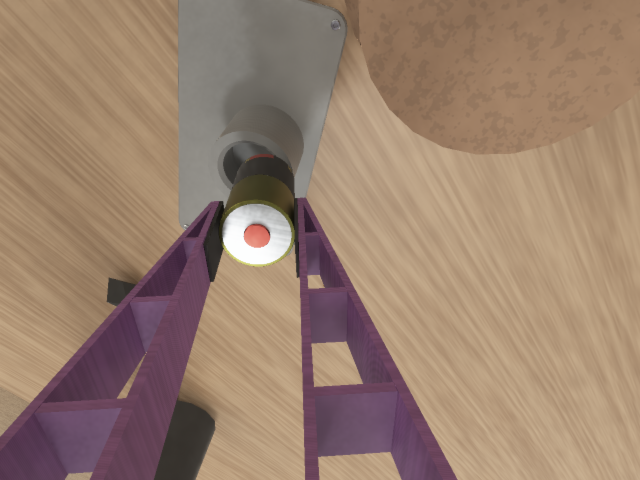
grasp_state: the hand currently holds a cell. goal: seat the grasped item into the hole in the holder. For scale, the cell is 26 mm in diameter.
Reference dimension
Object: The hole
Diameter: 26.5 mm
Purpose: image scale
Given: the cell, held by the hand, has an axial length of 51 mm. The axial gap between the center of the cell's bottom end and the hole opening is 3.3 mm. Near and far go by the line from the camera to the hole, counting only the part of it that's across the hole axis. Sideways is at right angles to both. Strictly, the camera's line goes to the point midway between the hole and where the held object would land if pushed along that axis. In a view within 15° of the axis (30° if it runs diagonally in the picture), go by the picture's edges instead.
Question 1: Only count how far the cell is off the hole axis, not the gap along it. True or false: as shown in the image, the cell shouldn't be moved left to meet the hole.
False

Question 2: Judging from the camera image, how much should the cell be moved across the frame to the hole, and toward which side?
7.9 mm toward the left

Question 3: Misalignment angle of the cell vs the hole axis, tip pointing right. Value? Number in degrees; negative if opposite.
-4.9

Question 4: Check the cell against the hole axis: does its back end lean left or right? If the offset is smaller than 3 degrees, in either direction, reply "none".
Right

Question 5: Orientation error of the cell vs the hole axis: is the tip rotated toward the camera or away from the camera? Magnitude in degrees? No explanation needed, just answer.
Away, 14.3 degrees

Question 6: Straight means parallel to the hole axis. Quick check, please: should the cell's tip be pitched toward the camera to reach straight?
Yes
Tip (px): [265, 181]
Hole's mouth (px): [250, 171]
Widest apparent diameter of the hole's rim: 60 px
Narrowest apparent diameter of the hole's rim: 48 px
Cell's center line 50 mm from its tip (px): [257, 235]
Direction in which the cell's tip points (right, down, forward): [-0.06, -0.49, 0.87]
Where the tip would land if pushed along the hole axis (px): [267, 178]
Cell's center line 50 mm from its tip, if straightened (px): [232, 255]
